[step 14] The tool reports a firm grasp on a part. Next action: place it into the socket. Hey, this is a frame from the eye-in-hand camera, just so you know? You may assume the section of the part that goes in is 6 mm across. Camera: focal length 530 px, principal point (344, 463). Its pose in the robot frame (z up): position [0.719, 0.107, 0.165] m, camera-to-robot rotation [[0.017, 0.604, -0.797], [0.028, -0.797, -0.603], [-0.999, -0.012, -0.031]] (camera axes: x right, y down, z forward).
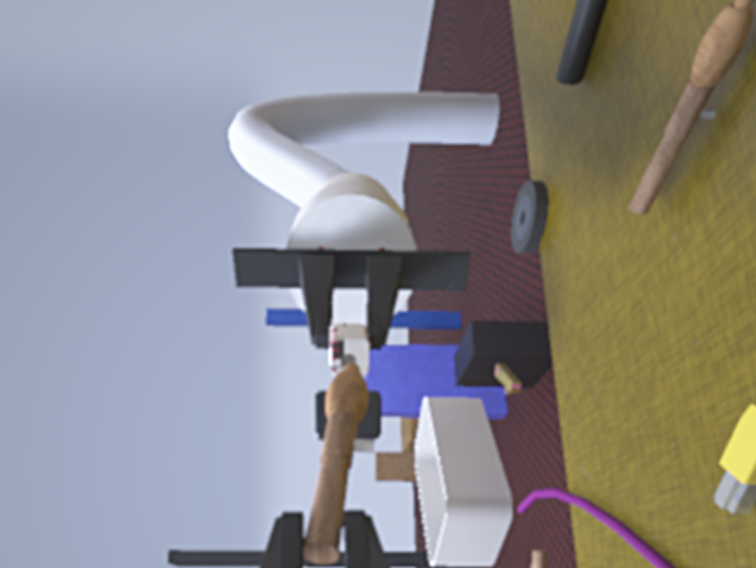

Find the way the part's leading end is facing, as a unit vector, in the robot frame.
[-0.98, 0.15, -0.13]
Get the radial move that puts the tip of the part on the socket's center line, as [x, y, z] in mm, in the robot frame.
[0.0, -3.5, 0.7]
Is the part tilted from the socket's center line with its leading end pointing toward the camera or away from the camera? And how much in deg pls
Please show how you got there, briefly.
Leading end at (352, 369)
50 mm back along its center line: (336, 462)
If it were straight, that would be at (361, 444)
The difference has a component of 17.1 px away from the camera
At about 2.61 px/mm, that's 17.1 / 2.61 = 6.6 mm
Its rear end leans asin(6.6 / 50) = 8° that way, so its leading end points toward the camera
=> 8° toward
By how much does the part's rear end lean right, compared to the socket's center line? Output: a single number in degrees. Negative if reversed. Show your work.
Leading end at (352, 369)
50 mm back along its center line: (336, 462)
If it were straight, that would be at (361, 444)
The difference has a component of 27.6 px left
At about 3.23 px/mm, that's 27.6 / 3.23 = 8.5 mm
Its rear end leans asin(8.5 / 50) = 10° that way, so its leading end points right
=> -10
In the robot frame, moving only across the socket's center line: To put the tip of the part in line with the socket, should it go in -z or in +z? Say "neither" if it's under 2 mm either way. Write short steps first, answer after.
Move right ≈ -1.2 mm, along [-0.03, 0.14, -0.99]
Move away from the camera ≈ 3.3 mm, along [0.00, -0.99, -0.14]
z: -1.2 × -0.99 + 3.3 × -0.14 = 0.7 mm
=> neither
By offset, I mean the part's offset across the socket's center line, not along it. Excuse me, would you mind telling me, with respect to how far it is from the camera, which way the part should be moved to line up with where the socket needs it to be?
Farther from the camera
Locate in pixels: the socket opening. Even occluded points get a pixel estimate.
(348, 361)
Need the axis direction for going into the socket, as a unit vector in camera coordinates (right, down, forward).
[-0.04, -0.60, 0.80]
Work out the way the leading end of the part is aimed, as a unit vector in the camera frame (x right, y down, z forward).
[0.11, -0.71, 0.69]
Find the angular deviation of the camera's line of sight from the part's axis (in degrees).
36
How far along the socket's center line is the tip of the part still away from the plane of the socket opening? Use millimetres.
13.8 mm
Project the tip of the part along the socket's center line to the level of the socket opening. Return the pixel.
(350, 353)
